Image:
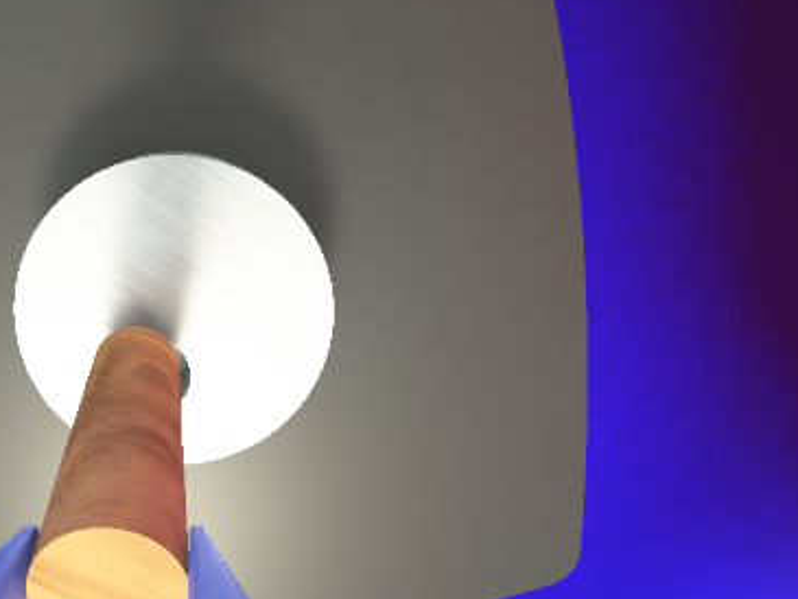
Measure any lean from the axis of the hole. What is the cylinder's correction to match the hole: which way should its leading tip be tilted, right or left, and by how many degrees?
Right, 2 degrees
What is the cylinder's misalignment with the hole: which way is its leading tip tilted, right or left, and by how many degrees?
Left, 2 degrees
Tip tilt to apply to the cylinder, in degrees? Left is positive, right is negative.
-2°
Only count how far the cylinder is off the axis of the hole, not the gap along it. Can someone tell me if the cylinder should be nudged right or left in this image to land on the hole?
It should be nudged right.
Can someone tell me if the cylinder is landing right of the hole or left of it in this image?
It's landing left of it.
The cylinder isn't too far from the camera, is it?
No, it isn't.
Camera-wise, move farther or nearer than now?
Farther
